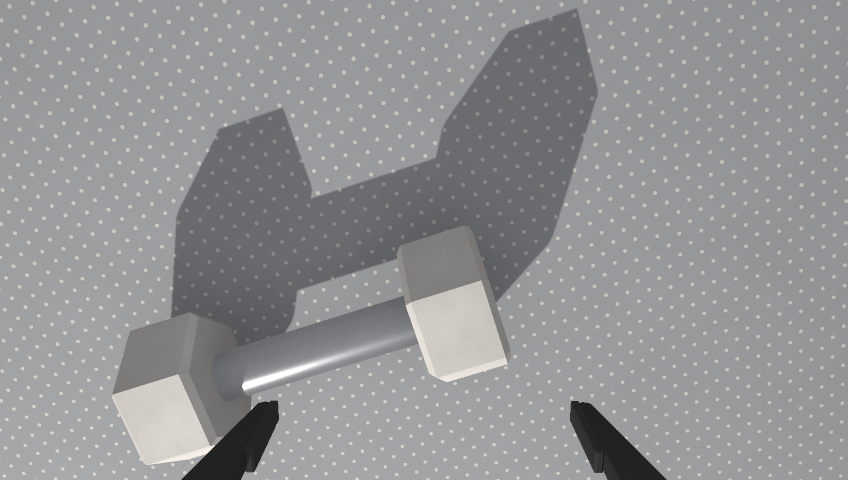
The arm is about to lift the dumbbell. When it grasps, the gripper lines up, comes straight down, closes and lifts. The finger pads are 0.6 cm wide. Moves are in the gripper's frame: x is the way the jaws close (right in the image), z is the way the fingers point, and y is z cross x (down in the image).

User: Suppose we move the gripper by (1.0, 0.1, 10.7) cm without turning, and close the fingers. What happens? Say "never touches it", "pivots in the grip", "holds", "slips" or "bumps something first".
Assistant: slips

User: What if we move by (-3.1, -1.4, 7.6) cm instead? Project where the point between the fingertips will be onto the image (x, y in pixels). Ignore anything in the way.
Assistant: (344, 281)

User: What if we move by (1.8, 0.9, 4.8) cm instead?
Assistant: (474, 366)
